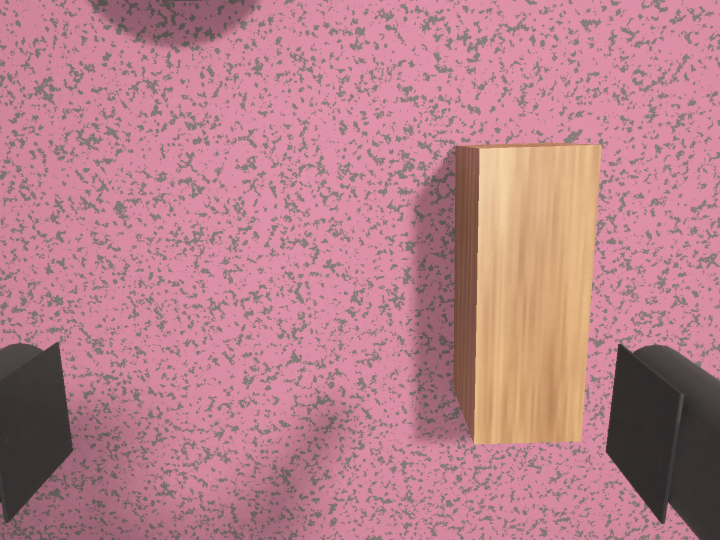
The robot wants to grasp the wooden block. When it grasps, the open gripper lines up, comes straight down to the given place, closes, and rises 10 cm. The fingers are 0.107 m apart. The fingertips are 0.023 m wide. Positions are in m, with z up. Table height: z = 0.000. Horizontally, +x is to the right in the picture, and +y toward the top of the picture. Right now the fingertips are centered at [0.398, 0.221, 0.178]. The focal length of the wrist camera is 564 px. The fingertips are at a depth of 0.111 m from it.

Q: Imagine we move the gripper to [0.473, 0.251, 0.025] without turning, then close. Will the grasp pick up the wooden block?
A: Yes
